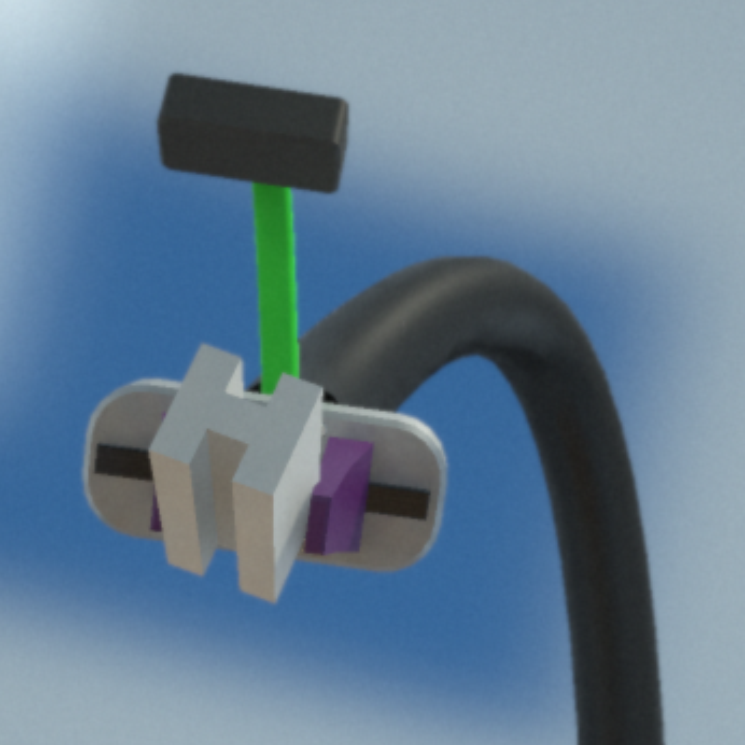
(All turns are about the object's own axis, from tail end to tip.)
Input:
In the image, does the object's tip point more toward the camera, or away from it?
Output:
toward
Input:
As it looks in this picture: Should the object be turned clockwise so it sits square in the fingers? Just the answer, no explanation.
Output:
no
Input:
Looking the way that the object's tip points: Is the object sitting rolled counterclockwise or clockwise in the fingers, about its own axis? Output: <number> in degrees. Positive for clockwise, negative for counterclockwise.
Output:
-13
